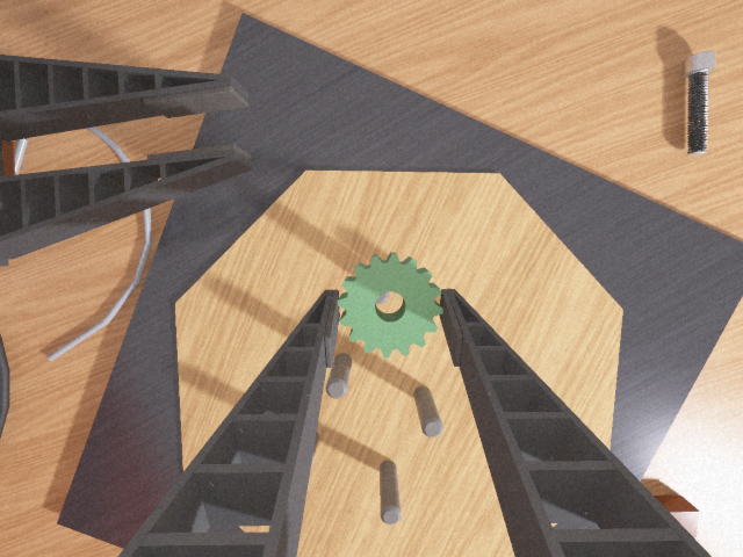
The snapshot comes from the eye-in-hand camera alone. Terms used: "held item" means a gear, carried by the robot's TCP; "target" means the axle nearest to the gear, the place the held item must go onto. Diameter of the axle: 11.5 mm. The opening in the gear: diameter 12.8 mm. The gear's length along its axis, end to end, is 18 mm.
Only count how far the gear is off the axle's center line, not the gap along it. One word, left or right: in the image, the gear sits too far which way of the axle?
right

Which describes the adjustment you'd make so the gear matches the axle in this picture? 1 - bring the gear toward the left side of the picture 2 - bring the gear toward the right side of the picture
1
